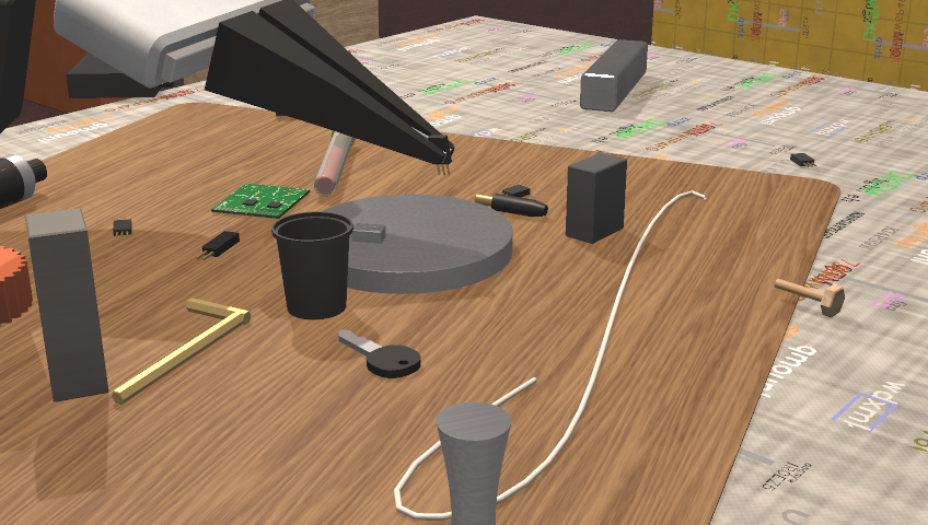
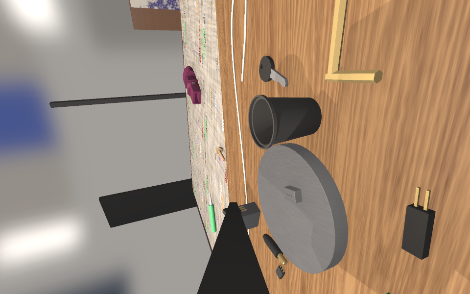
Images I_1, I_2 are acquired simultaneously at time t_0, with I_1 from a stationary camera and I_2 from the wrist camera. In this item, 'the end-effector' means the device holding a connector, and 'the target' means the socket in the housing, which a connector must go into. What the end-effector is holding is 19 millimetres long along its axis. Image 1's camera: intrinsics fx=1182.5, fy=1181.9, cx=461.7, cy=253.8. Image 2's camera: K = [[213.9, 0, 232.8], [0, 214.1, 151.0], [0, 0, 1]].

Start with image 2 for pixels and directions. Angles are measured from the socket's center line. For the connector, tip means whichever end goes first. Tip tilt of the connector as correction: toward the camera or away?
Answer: As correction, the tip should be tilted 9° toward the camera.

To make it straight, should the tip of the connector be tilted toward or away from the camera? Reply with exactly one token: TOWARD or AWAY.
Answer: TOWARD

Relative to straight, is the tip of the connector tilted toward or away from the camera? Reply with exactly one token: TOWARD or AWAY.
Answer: AWAY

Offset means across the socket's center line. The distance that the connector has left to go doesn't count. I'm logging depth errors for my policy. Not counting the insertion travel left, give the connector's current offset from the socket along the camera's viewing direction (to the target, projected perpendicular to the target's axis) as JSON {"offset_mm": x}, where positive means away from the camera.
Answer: {"offset_mm": 36.3}

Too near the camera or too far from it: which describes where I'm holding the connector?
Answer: Too far from it.
